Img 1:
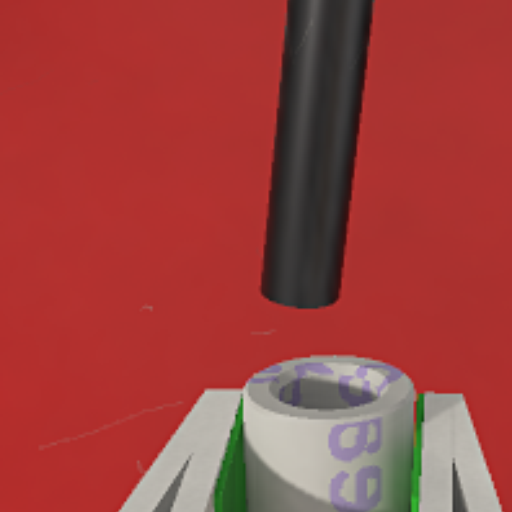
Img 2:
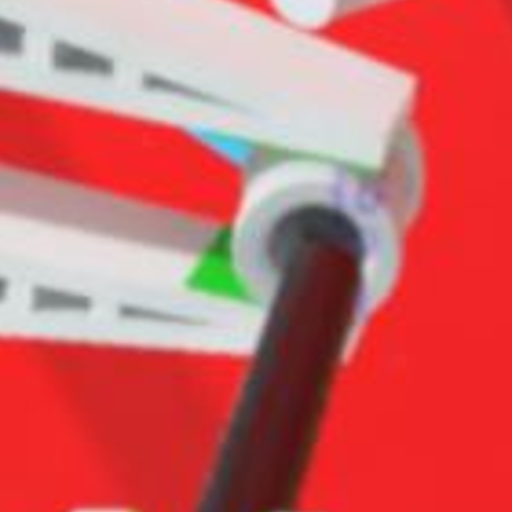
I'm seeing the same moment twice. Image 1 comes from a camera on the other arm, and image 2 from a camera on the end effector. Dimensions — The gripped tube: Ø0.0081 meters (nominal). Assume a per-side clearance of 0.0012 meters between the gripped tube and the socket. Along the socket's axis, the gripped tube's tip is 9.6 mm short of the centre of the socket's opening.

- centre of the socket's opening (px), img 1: (329, 385)
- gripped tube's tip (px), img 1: (300, 292)
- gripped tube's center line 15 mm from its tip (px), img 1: (314, 152)
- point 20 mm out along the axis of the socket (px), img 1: (326, 197)
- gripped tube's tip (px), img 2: (324, 274)
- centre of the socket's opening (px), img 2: (316, 254)
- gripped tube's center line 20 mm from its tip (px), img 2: (284, 398)
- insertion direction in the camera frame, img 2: [0.05, -0.46, 0.89]
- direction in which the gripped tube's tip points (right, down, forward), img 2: [0.14, -0.55, 0.82]
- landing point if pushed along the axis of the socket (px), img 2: (333, 231)
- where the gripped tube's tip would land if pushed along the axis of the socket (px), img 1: (301, 380)
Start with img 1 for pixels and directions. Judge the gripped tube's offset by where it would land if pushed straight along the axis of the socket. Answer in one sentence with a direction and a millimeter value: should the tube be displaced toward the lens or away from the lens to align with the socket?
It should be displaced 2 mm toward the lens.
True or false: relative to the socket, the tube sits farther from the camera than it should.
True
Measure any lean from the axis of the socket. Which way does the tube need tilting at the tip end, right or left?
Right
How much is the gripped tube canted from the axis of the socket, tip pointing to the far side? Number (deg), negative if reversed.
+5
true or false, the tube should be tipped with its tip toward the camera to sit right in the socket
true
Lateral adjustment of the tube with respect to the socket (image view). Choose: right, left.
Right
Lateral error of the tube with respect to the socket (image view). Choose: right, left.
Left
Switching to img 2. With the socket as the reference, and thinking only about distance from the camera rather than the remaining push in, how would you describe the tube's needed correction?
Further from the camera
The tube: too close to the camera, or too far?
Too close
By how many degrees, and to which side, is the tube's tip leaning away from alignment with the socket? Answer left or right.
4 degrees, right
